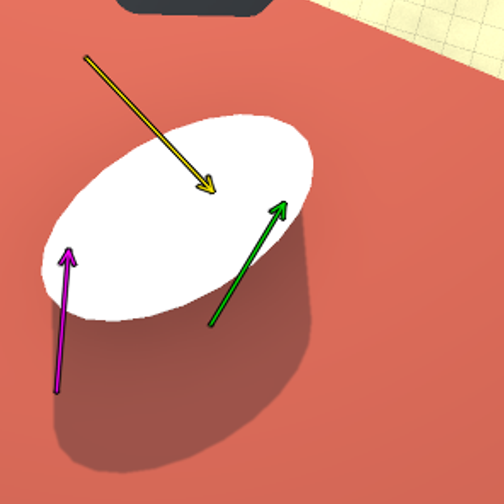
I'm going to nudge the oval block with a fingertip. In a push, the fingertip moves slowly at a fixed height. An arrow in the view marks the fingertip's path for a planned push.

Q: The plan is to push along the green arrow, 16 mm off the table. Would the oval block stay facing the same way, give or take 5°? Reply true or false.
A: false
